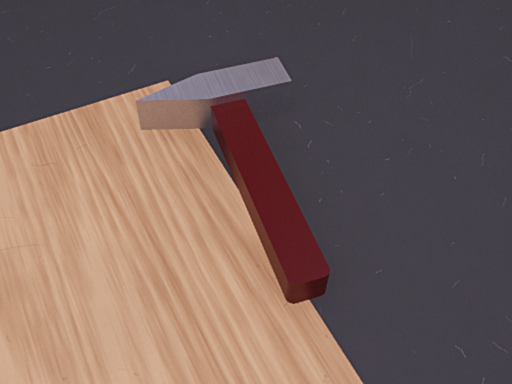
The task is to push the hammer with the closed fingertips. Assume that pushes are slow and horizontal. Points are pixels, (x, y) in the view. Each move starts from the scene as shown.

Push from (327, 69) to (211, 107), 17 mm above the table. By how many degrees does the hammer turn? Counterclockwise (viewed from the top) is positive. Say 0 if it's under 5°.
0

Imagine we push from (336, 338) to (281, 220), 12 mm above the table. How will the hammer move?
It slides along with almost no turn.

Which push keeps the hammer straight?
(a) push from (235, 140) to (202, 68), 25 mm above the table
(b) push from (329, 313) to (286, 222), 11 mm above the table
(b)

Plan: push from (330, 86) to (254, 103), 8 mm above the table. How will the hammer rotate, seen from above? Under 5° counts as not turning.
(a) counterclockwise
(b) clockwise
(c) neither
c

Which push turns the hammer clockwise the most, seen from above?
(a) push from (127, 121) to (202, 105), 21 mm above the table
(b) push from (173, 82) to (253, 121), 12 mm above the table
(a)
